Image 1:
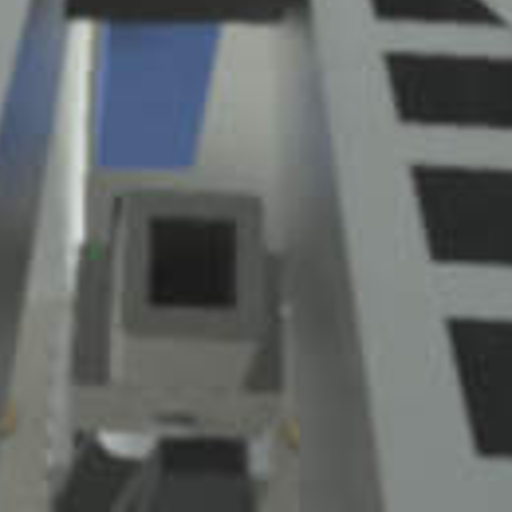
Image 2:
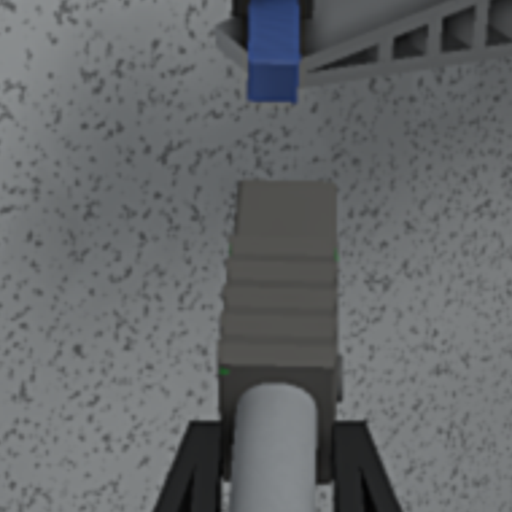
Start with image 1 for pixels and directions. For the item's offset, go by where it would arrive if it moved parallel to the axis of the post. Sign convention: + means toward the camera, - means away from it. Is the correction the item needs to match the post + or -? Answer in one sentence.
The correction is -.
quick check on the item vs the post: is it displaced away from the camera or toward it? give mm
toward the camera, 1 mm
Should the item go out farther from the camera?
Yes
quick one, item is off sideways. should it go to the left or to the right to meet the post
to the left
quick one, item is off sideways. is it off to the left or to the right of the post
to the right
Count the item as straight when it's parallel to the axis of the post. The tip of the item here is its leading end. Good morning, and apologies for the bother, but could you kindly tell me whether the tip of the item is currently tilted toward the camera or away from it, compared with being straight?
Toward
